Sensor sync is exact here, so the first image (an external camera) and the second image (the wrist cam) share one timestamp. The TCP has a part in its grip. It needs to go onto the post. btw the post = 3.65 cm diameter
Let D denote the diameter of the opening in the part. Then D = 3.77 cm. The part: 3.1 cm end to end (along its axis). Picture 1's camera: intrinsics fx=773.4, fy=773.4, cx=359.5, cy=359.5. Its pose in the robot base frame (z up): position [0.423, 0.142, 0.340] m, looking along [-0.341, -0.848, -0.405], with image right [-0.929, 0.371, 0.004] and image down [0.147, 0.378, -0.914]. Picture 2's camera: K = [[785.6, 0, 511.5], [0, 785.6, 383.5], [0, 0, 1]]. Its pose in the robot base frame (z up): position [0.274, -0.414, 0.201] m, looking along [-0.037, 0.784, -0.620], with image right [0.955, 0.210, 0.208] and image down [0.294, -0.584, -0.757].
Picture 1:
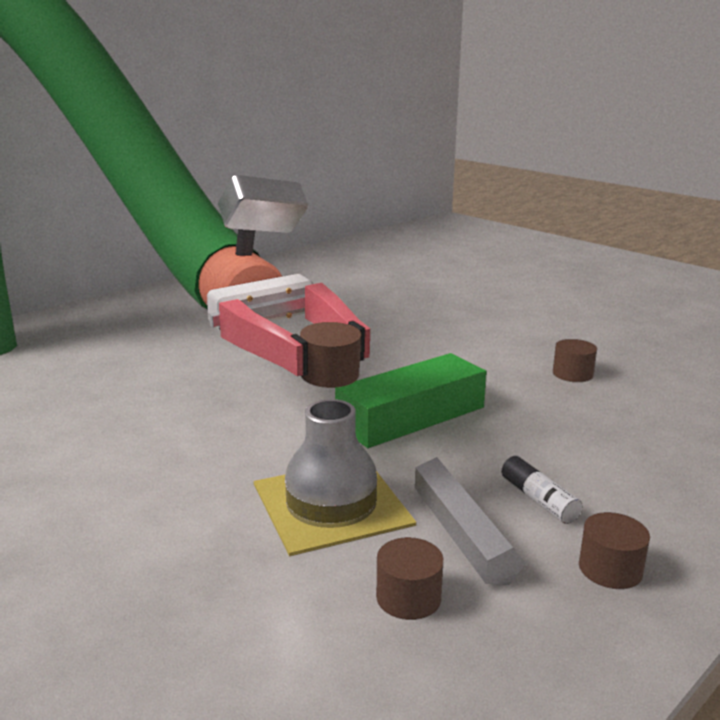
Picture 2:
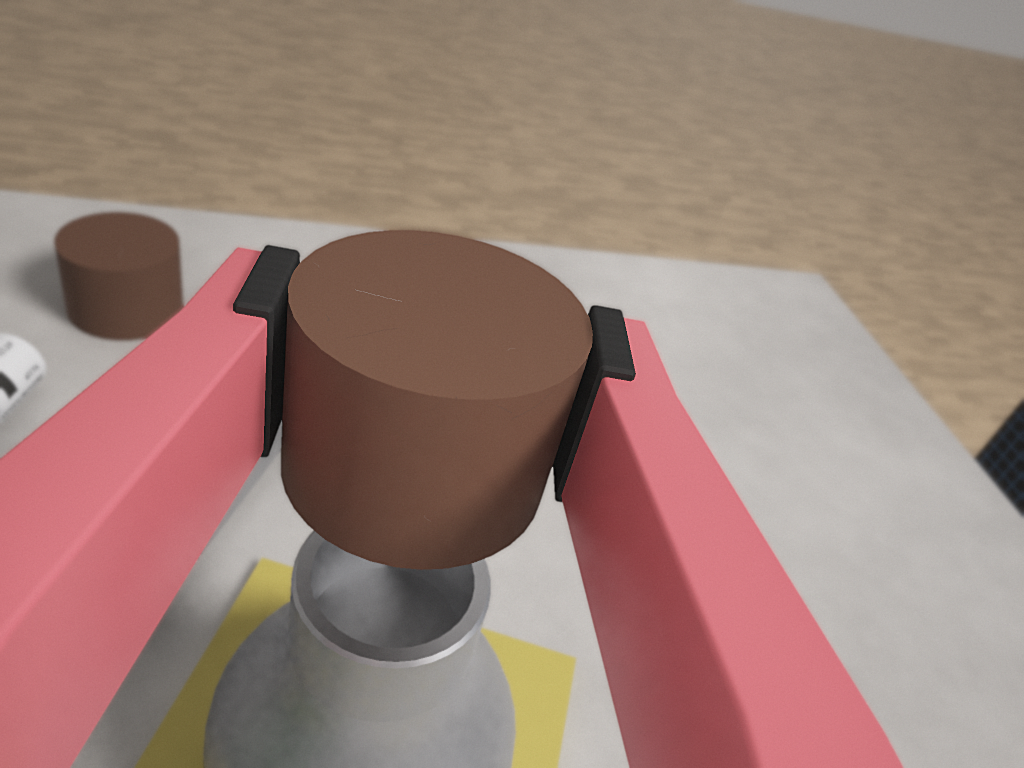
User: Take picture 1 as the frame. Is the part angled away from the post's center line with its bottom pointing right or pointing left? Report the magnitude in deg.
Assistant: Left, 1°
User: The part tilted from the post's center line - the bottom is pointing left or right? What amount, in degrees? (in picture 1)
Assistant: Left, 1°
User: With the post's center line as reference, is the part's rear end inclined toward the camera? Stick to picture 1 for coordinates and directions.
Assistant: Yes
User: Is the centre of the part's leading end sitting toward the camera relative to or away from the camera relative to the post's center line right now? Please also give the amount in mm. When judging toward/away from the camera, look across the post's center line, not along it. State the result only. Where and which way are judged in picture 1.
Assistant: 0 mm
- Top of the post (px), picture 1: (330, 410)
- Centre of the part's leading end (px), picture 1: (329, 374)
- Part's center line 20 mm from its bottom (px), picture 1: (330, 348)
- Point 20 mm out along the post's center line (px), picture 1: (330, 385)
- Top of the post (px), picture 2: (394, 574)
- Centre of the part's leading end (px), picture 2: (415, 466)
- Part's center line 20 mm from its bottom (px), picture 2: (433, 368)
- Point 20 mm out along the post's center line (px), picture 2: (408, 502)
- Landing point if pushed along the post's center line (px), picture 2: (394, 574)
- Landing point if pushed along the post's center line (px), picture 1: (330, 410)
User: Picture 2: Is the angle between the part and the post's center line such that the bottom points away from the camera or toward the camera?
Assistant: Toward
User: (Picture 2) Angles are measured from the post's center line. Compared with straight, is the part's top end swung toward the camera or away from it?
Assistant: The top end is swung away from the camera.
